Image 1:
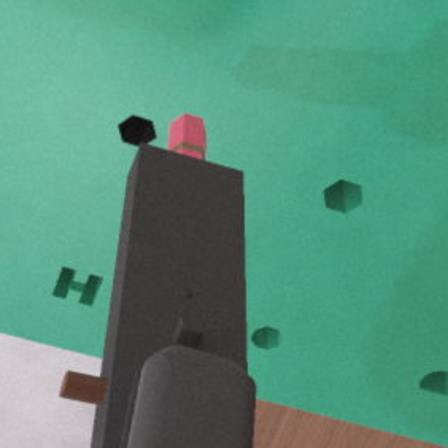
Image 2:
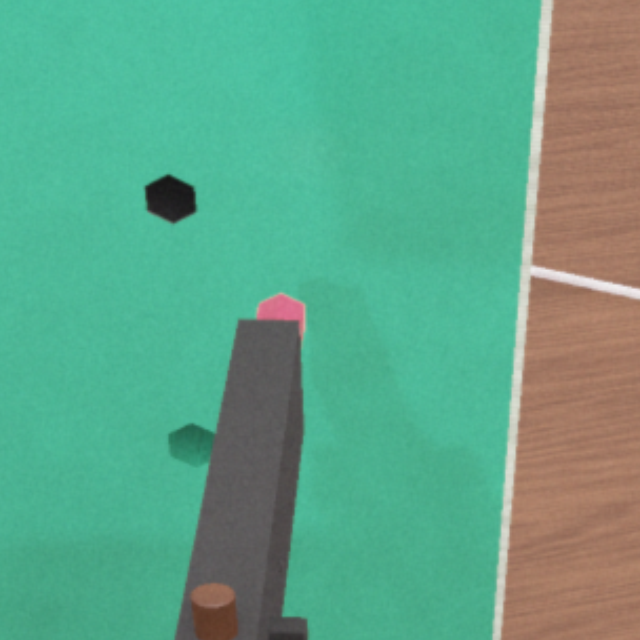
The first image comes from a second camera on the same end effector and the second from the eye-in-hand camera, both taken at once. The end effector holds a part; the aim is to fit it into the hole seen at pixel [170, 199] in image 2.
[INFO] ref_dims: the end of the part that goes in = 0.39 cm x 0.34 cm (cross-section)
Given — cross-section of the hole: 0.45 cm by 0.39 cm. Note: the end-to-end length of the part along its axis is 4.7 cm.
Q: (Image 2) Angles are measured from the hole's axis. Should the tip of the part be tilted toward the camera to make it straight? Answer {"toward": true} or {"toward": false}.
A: {"toward": false}
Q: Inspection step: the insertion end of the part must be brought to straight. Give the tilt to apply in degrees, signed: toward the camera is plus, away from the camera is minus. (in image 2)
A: -3°
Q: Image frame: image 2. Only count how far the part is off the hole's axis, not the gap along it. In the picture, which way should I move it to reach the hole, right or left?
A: left
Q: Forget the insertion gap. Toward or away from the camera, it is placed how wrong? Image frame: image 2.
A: Too far away from the camera
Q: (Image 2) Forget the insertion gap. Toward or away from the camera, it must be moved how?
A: Toward the camera
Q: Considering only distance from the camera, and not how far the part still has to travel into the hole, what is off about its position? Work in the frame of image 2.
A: It is too far from the camera
